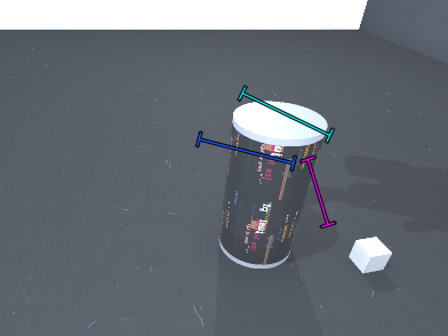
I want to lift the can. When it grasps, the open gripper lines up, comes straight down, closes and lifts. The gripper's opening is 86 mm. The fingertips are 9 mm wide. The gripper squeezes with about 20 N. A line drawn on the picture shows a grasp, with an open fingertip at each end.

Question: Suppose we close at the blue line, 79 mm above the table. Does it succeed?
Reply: No.
